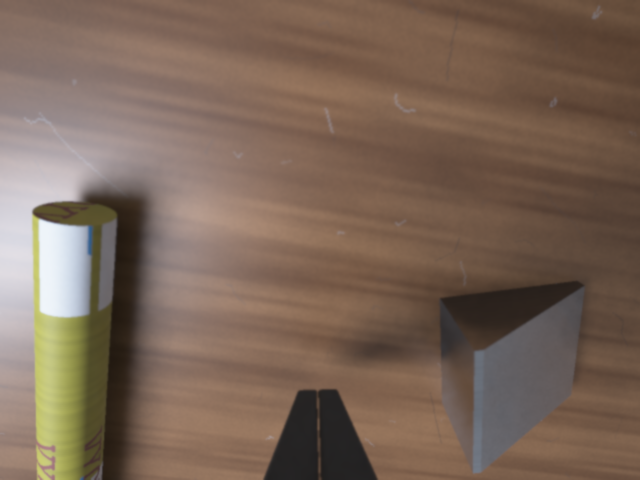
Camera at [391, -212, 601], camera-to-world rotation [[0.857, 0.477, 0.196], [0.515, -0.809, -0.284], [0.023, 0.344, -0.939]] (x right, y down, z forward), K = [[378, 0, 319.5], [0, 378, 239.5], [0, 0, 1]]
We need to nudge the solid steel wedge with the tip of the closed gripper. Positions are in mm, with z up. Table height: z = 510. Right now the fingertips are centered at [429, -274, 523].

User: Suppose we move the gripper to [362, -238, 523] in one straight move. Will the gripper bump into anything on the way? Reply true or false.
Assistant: false
